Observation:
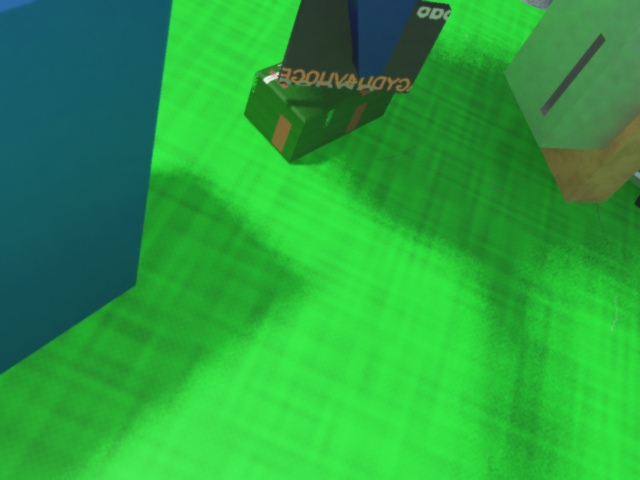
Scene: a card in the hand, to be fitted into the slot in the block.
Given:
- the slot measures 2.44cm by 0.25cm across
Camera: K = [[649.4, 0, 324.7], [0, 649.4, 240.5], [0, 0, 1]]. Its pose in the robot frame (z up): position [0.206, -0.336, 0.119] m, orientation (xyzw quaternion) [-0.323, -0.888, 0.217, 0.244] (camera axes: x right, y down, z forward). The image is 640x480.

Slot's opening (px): x=570, y=77
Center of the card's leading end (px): x=428, y=51
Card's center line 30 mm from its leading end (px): x=300, y=38
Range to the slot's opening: 16.8 cm
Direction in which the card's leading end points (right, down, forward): [0.94, -0.01, 0.34]
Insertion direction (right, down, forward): [0.94, -0.01, 0.35]
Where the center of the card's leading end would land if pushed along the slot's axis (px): x=555, y=65
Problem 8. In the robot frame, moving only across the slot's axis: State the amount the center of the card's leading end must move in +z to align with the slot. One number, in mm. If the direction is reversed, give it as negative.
2.1
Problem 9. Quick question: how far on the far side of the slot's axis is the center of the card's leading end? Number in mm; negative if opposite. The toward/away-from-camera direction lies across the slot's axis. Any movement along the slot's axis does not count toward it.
6.1
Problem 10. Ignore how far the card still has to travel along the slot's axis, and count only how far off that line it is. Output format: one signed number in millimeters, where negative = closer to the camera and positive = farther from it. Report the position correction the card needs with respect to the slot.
-6.1
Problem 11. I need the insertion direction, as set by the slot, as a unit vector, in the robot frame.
[-0.84, 0.55, 0.00]
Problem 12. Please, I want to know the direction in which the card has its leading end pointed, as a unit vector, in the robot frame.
[-0.83, 0.55, 0.01]
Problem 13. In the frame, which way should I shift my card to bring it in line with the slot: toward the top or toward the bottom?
bottom
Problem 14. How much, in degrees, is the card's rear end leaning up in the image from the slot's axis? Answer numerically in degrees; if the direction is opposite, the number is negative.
0
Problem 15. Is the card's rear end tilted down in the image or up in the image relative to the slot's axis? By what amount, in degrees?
0 degrees
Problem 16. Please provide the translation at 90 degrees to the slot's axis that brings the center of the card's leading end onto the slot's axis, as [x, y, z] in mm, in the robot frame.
[3.4, 5.2, 2.1]
